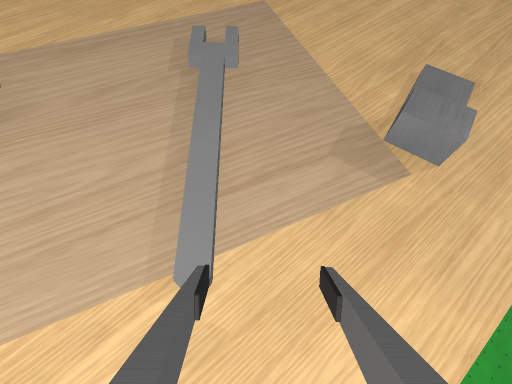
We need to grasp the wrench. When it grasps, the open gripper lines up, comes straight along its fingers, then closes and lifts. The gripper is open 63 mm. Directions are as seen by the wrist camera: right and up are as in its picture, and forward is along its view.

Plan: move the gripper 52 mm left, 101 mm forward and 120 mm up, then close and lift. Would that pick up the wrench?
Yes
